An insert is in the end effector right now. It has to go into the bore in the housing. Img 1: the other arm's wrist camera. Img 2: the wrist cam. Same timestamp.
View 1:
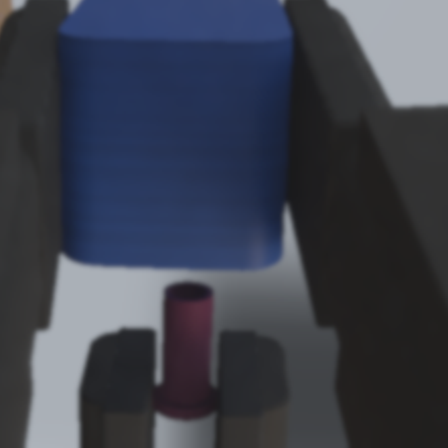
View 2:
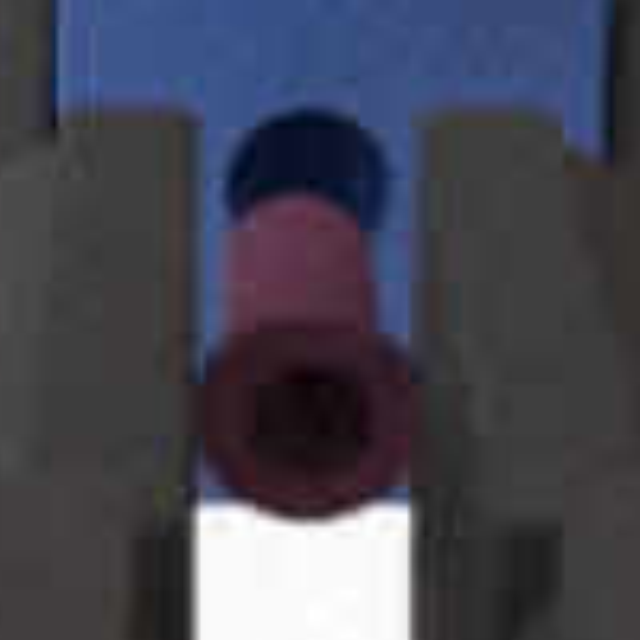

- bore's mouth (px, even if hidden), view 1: [184, 217]
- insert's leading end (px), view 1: [188, 291]
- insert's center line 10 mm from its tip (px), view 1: [186, 352]
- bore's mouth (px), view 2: [308, 188]
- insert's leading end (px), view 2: [297, 266]
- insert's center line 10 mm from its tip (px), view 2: [303, 344]
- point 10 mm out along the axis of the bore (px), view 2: [313, 256]
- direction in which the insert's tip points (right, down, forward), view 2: [0.00, -0.18, 0.98]
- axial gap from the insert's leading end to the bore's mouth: 11.5 mm
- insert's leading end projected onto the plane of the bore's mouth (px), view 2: [292, 187]
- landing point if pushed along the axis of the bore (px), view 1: [190, 217]
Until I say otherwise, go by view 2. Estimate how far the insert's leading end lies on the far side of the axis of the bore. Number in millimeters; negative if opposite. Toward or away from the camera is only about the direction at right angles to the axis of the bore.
-0.2
